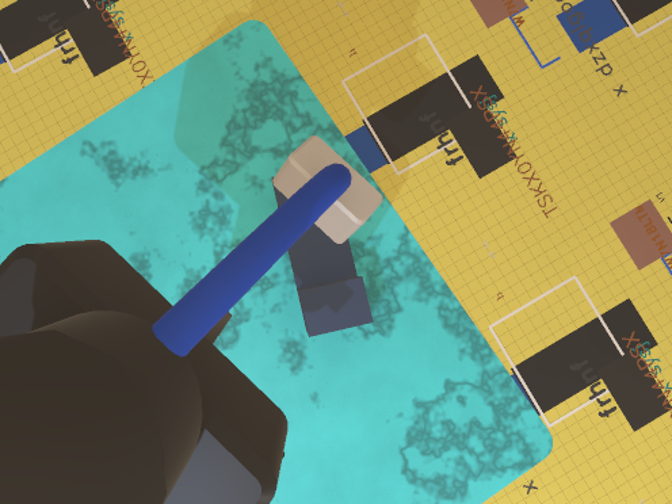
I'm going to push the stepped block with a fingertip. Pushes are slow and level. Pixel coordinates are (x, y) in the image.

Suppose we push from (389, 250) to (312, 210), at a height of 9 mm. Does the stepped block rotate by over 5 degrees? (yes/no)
yes
